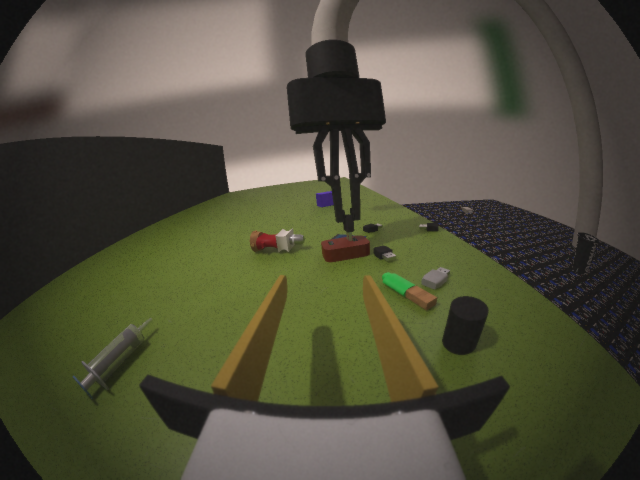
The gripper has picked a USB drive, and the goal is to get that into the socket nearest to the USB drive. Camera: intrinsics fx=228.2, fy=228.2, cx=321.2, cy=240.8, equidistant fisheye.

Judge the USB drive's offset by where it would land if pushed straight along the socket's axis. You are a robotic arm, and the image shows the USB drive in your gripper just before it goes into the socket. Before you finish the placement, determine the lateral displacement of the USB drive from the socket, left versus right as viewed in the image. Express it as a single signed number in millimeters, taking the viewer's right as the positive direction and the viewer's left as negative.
-5.9 mm
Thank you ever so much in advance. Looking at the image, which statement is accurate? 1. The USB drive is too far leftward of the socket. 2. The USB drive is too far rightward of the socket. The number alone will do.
1
